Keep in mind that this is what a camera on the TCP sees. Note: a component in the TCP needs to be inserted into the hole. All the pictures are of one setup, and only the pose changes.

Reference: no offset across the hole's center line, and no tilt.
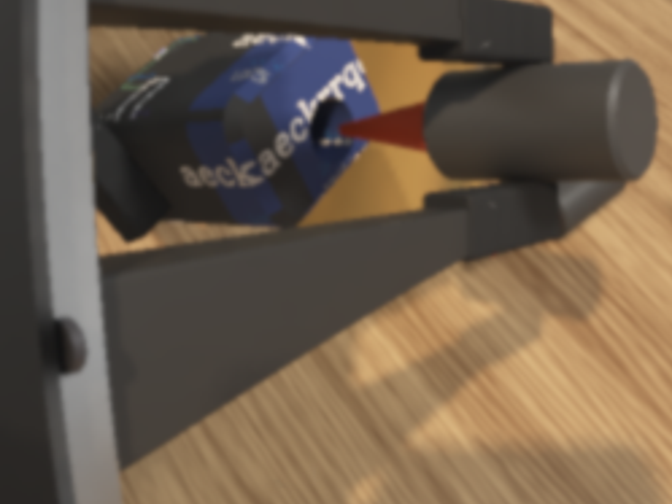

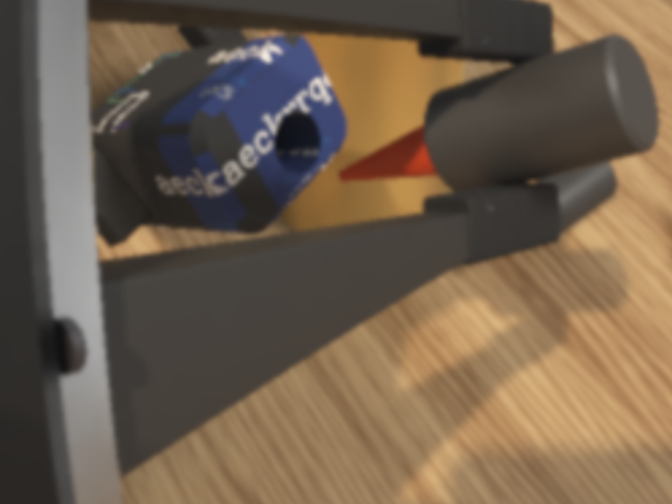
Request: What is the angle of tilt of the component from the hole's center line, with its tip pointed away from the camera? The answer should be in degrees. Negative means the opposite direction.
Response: -5
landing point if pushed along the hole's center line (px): [282, 175]
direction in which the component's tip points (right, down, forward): [-0.80, 0.22, 0.56]

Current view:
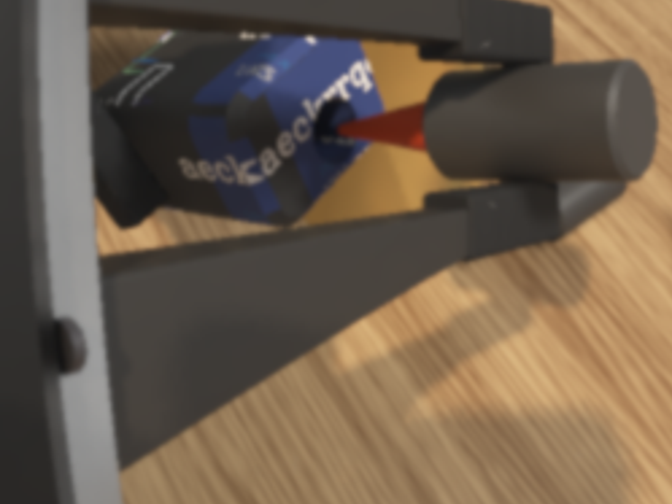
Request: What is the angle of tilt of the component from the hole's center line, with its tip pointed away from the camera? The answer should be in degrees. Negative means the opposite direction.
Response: 0
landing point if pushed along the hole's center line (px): [341, 129]
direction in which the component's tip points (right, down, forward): [-0.80, -0.01, 0.60]
